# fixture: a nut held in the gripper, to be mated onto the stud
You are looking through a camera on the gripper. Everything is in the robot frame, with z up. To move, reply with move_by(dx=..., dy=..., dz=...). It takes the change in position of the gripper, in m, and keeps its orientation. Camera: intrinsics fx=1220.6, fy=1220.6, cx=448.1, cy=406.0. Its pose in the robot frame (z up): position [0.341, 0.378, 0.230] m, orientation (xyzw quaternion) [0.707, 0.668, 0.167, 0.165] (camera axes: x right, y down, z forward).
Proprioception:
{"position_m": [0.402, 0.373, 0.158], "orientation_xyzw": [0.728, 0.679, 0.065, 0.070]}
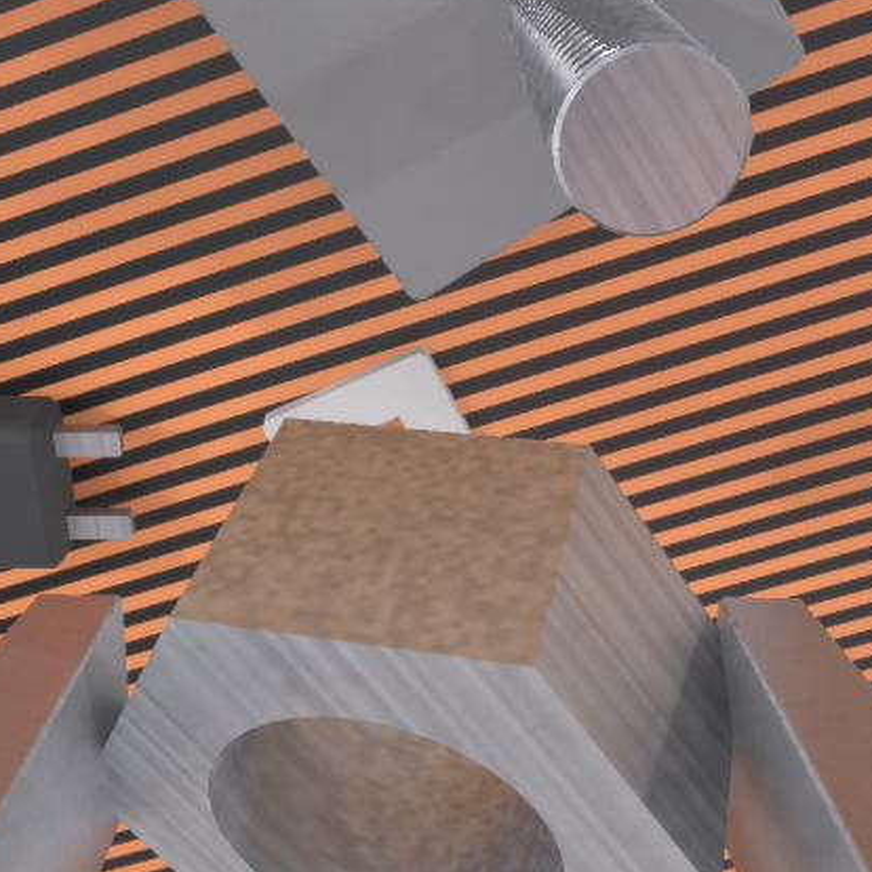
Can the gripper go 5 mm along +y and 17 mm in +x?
move_by(dx=0.017, dy=0.005, dz=0.000)

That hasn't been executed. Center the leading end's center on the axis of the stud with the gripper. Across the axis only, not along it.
move_by(dx=-0.021, dy=0.025, dz=0.000)
